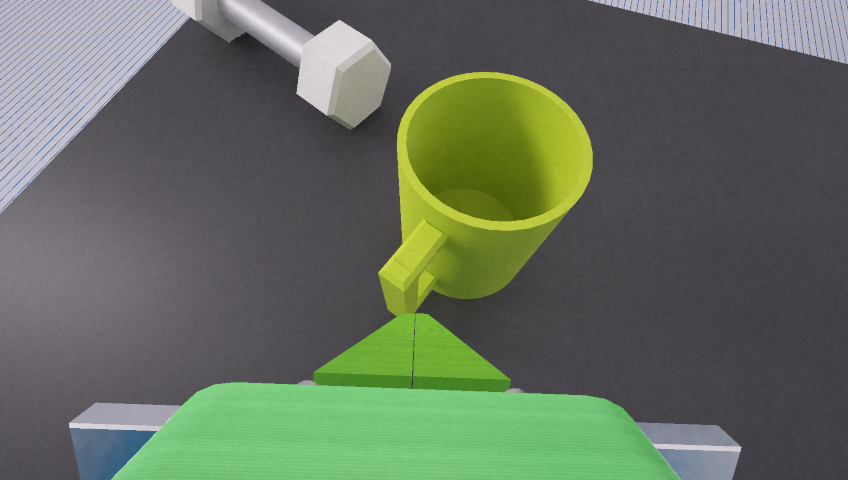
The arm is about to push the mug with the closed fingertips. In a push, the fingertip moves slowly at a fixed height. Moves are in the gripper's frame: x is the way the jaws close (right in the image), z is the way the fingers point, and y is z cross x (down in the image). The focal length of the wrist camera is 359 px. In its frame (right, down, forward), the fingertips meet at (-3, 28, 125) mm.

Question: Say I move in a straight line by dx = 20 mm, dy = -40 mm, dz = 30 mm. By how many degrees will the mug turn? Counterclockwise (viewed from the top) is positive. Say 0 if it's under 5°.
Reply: 0

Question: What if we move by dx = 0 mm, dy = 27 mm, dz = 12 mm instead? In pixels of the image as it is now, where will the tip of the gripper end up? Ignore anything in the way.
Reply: (412, 368)

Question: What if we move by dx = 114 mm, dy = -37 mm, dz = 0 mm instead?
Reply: (763, 232)
